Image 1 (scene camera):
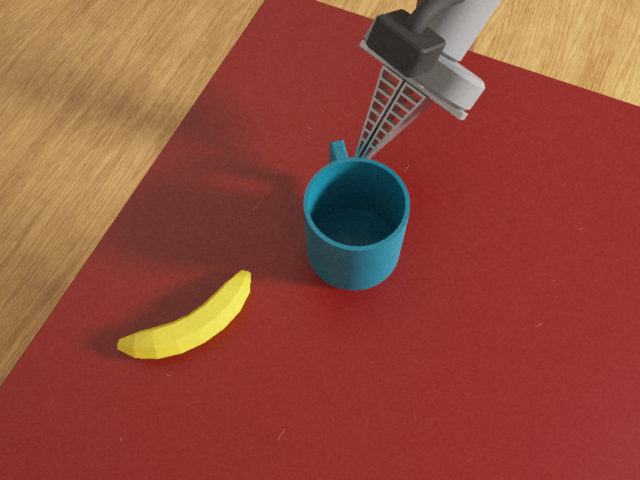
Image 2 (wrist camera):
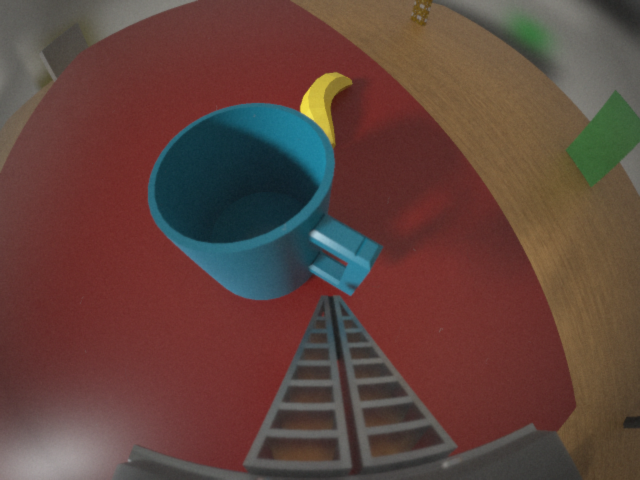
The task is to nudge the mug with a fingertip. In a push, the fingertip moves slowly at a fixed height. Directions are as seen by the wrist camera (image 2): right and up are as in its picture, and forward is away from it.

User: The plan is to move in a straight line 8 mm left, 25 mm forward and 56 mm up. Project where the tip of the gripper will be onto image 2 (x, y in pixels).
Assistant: (314, 190)

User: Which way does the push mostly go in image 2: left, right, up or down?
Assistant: up

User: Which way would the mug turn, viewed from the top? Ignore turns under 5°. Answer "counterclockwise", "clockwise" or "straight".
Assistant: counterclockwise

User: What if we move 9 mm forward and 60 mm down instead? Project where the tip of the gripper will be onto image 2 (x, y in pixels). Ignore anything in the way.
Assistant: (328, 396)

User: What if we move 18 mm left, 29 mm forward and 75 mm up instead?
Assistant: (297, 159)

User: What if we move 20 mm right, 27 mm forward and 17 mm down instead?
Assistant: (362, 316)

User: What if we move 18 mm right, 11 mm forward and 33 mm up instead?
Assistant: (364, 229)
